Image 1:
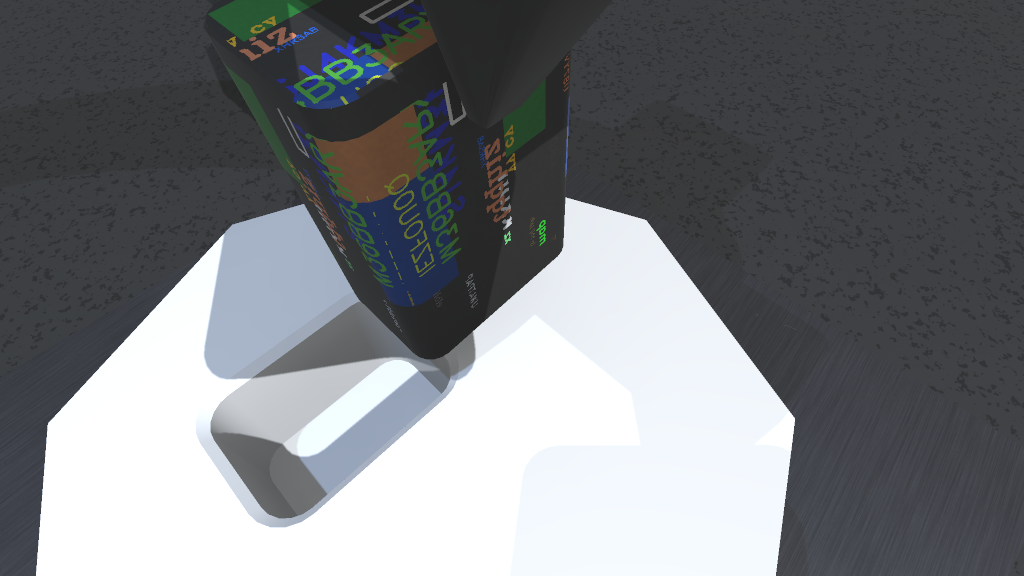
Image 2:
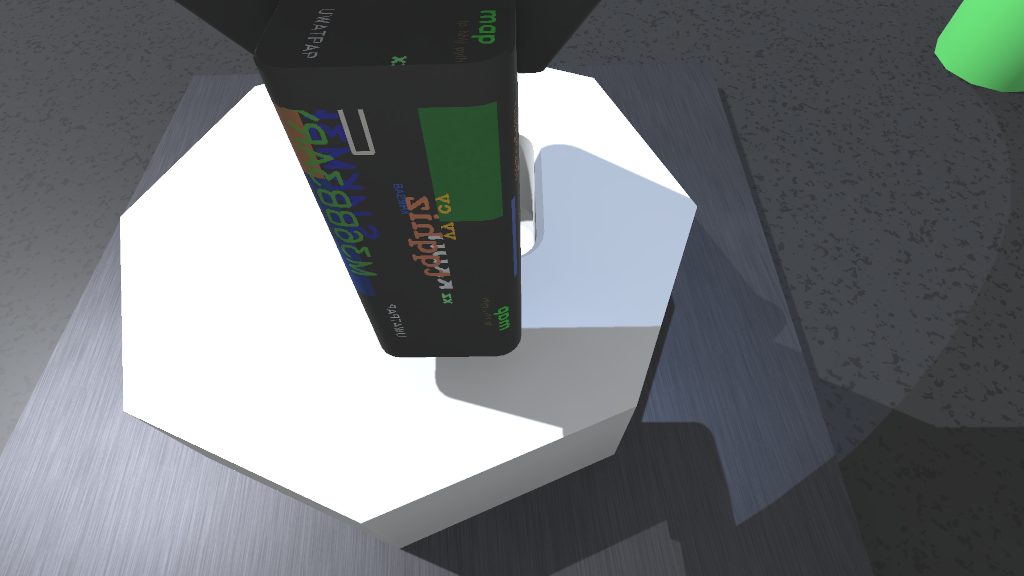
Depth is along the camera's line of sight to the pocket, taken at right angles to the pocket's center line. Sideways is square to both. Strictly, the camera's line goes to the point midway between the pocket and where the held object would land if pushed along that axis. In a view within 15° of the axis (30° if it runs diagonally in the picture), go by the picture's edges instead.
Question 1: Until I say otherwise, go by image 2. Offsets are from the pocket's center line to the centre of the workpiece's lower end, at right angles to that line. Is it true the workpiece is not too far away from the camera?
Yes

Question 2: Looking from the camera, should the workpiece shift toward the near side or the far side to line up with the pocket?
Far side

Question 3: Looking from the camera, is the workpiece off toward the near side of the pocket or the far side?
Near side

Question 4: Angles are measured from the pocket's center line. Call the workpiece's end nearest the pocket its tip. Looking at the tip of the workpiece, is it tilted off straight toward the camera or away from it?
Toward

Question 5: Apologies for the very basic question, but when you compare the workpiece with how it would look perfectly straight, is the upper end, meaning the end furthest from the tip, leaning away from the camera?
Yes

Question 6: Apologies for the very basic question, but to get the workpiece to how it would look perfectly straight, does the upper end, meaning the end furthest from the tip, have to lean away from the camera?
No

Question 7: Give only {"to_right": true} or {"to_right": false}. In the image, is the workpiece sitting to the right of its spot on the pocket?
{"to_right": false}

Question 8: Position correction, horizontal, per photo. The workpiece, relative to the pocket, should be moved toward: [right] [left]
Right

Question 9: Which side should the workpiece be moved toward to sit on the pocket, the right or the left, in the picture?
right
